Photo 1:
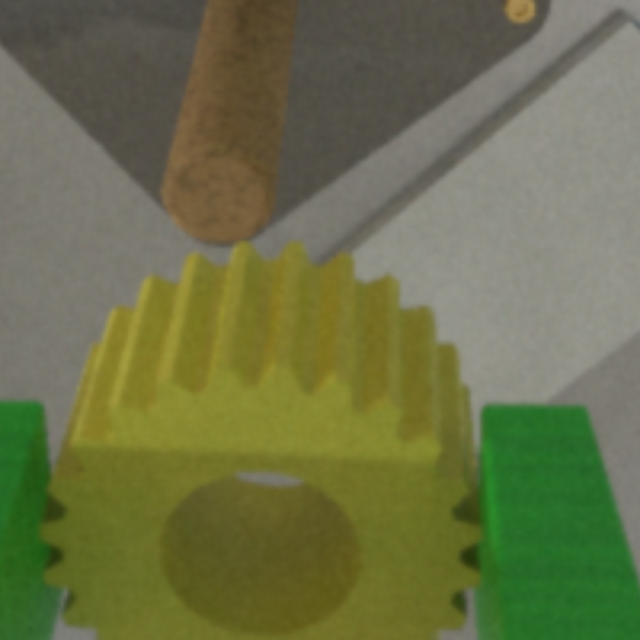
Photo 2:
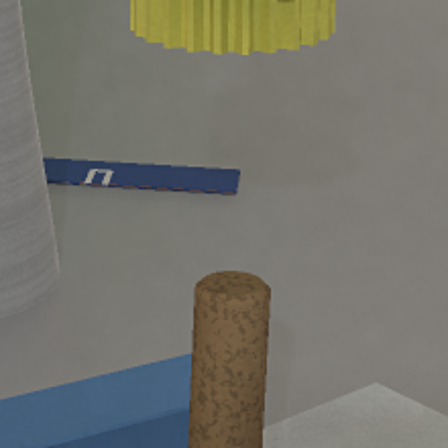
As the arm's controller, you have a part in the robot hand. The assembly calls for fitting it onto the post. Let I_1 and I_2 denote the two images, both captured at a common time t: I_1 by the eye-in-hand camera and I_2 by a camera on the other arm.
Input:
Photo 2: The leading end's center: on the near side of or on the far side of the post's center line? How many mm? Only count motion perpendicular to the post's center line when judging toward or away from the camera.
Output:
far side, 9 mm
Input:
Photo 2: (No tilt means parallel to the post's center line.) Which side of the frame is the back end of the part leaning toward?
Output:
Left
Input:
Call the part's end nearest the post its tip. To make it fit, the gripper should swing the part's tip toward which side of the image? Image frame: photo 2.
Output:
Left
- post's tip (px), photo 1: (217, 198)
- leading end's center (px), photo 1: (275, 412)
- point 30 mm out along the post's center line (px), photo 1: (189, 355)
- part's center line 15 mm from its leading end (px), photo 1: (263, 524)
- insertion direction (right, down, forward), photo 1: [0.02, -0.43, 0.90]
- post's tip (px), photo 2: (233, 282)
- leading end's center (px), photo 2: (232, 27)
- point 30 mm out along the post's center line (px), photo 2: (241, 110)
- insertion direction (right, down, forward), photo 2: [-0.06, 0.97, 0.25]
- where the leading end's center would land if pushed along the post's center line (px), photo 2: (221, 262)
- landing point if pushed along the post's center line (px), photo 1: (297, 181)
